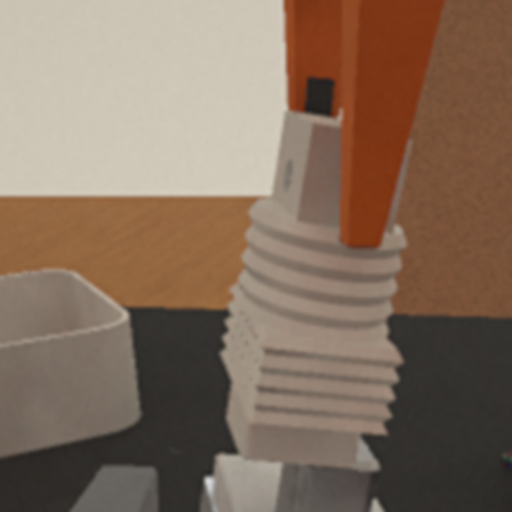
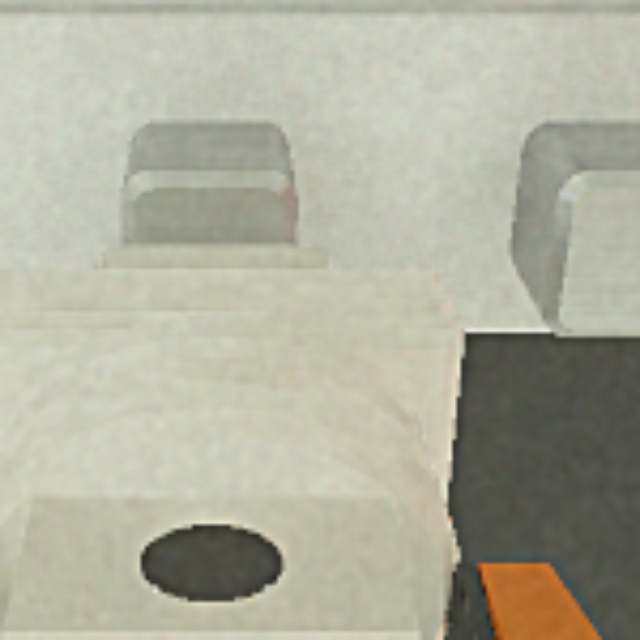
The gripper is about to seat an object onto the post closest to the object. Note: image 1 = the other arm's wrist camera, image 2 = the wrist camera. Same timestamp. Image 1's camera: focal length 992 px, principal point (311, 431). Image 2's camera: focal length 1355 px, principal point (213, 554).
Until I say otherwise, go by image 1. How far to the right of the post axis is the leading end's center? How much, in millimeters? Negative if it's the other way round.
-13
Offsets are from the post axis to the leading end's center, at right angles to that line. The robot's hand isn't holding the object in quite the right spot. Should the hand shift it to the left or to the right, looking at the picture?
It should shift it to the right.
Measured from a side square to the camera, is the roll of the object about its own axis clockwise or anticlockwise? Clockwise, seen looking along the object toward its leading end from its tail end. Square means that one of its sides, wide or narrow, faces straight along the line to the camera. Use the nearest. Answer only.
anticlockwise
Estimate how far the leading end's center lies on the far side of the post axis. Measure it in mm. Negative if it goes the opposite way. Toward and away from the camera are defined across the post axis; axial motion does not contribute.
-5
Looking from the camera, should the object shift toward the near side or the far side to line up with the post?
Far side
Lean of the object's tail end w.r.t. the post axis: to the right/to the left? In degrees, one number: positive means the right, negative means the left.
1
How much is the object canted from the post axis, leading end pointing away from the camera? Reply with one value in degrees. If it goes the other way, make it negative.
0
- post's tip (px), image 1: (333, 445)
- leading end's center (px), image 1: (288, 441)
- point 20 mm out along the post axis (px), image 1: (345, 381)
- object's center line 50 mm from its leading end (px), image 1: (318, 271)
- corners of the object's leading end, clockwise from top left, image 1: (225, 416), (329, 425), (356, 469), (241, 460)
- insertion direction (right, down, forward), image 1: [-0.16, 0.92, 0.35]
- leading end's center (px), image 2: (214, 354)
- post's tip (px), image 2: (209, 261)
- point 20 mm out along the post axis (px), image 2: (209, 316)
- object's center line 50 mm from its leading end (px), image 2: (213, 528)
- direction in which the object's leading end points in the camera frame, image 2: [0.00, -0.52, 0.85]
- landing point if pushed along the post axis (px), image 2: (214, 353)
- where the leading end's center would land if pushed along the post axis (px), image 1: (288, 443)
